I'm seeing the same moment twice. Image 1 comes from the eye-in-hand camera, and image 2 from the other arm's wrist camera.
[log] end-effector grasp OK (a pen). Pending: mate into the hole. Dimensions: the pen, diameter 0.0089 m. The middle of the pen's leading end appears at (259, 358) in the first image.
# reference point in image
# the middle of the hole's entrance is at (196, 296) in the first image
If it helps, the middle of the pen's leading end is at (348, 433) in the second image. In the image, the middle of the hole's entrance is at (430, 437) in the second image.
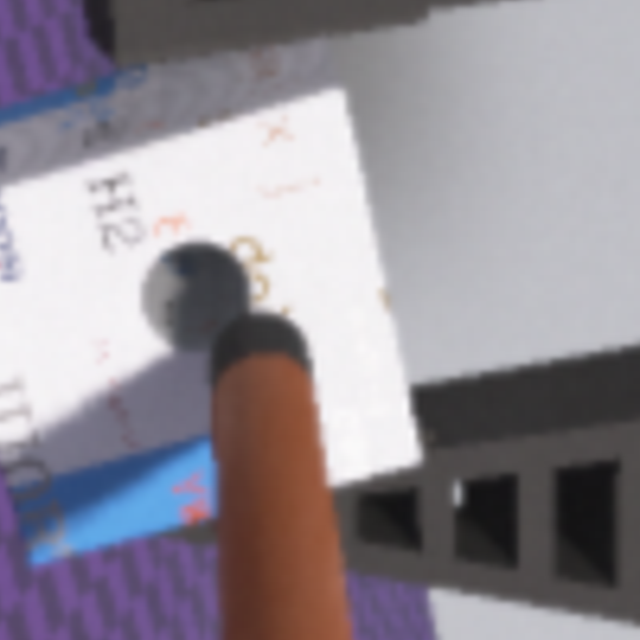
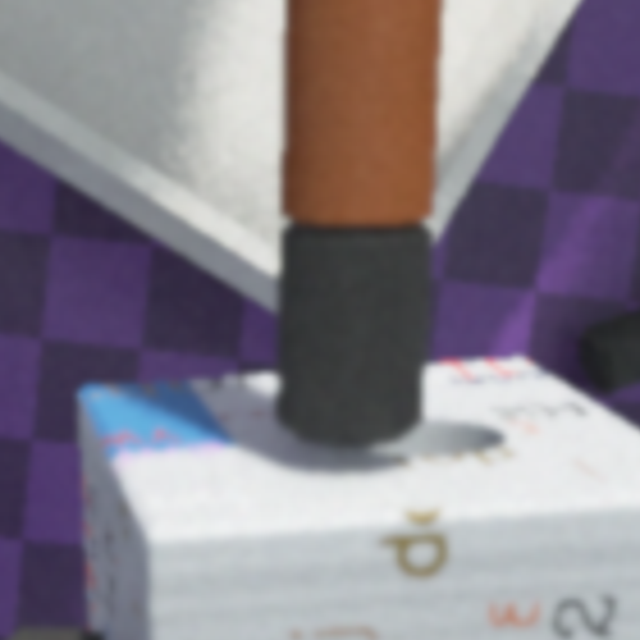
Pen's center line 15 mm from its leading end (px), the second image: (357, 174)
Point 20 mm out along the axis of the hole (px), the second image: (440, 102)
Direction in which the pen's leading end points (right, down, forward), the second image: [0.01, 0.92, 0.38]
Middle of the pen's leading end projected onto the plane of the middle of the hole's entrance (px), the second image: (348, 460)
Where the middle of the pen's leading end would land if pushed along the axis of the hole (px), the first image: (259, 352)
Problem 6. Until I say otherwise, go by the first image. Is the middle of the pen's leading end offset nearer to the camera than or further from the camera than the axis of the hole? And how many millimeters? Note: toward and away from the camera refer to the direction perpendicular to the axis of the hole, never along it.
Further, 6 mm
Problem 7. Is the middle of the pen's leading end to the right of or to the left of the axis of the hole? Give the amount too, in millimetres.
Right, 5 mm
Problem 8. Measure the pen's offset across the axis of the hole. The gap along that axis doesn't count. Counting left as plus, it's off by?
-5 mm
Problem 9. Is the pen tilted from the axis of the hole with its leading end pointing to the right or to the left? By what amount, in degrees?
0°
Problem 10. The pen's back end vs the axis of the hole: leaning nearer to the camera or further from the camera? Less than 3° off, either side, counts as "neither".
neither
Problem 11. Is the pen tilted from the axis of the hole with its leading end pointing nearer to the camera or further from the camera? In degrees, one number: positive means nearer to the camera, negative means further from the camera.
-1
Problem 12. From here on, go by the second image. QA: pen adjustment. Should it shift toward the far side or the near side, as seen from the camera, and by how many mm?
Far side, 6 mm
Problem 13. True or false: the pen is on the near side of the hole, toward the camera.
True
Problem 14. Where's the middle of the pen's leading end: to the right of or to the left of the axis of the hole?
Left
